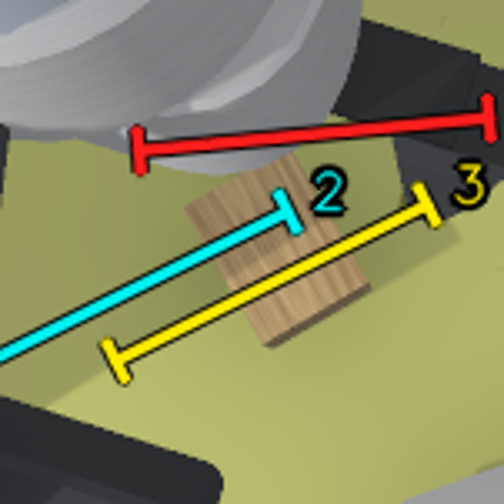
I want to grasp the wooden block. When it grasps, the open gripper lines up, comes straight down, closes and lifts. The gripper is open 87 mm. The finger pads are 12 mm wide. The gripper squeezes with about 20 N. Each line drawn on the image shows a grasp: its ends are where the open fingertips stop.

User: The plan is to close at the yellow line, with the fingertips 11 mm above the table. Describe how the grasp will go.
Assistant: It's held firmly, and lifts cleanly.
